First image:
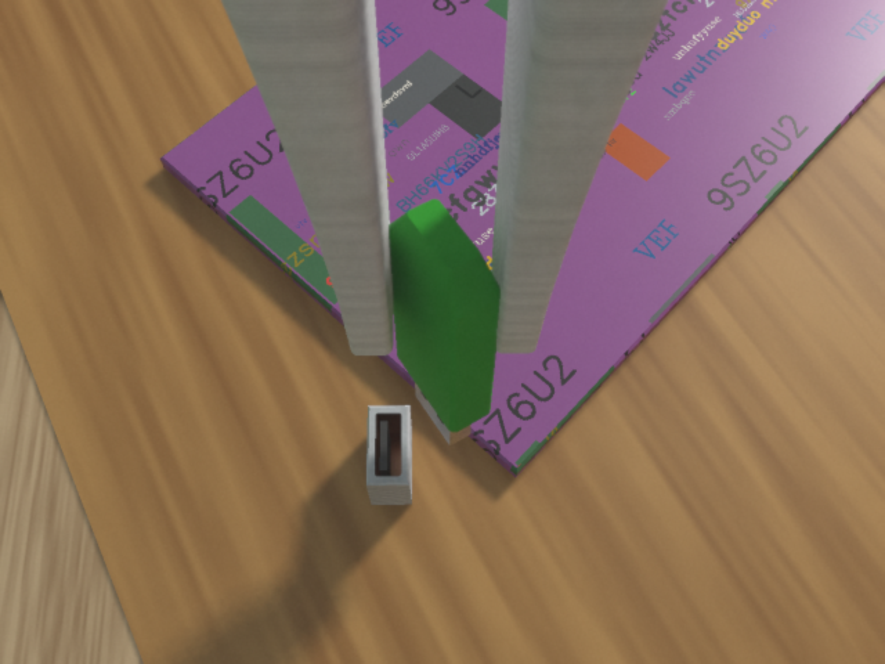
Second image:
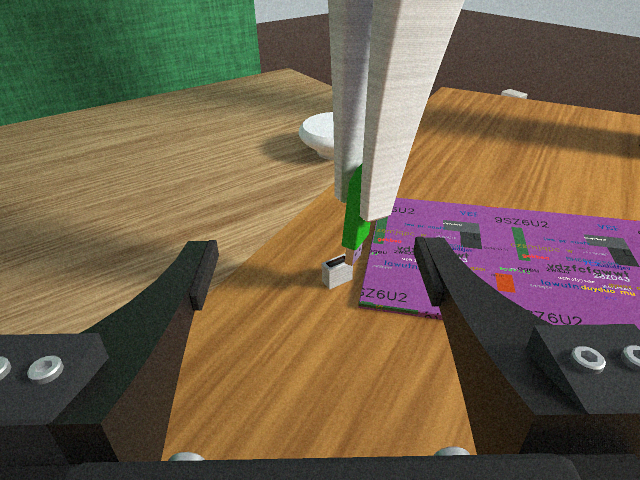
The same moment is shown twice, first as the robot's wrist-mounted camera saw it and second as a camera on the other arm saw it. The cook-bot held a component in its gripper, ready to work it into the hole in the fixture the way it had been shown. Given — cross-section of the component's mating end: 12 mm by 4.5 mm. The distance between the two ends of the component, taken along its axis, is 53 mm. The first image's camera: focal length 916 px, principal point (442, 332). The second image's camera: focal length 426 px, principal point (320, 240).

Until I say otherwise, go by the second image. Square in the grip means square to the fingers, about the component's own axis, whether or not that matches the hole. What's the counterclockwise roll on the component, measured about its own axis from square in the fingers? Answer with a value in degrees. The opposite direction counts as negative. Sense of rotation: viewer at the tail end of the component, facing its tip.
+31

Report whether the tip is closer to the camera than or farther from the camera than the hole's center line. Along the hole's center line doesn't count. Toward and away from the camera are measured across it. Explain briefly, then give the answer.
The second image: tip at (352, 259), hole at (337, 261)
The first image: tip at (442, 414), hole at (388, 444)
Let g be the gap along the axis, d the offset away from the second image's camera, and s the offset to the right in the second image
s ≈ 8.2 mm
In the second image it looks 1.3 mm out along the axis: 0.77 g + 0.64 d - 0.01 s = 1.3
In the first image it looks 10.6 mm across the axis (right is positive): -0.71 d + 0.71 s = 10.6
Solving: g = 7.4 mm, d = -6.7 mm
=> closer

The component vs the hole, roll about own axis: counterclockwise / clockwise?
counterclockwise

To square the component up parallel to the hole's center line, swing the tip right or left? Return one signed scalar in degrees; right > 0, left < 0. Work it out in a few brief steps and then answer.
Tip at (352, 259)
30 mm back along its center line: (359, 209)
If it were straight, that would be at (354, 211)
The difference has a component of 5.5 px right
At about 2.07 px/mm, that's 5.5 / 2.07 = 2.7 mm
Its tail end leans asin(2.7 / 30) = 5° that way, so its tip points left
=> +5
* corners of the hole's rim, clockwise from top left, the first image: (375, 412), (401, 412), (401, 476), (374, 476)
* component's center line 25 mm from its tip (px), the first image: (442, 343)
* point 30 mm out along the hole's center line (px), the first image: (377, 382)
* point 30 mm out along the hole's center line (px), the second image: (337, 216)
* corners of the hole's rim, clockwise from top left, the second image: (325, 263), (344, 255), (349, 259), (330, 267)
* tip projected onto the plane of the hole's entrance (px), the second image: (352, 269)
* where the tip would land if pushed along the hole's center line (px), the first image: (442, 428)

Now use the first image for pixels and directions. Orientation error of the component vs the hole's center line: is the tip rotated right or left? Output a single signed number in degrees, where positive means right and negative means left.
-1

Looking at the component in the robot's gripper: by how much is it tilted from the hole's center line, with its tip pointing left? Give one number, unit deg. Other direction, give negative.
+1
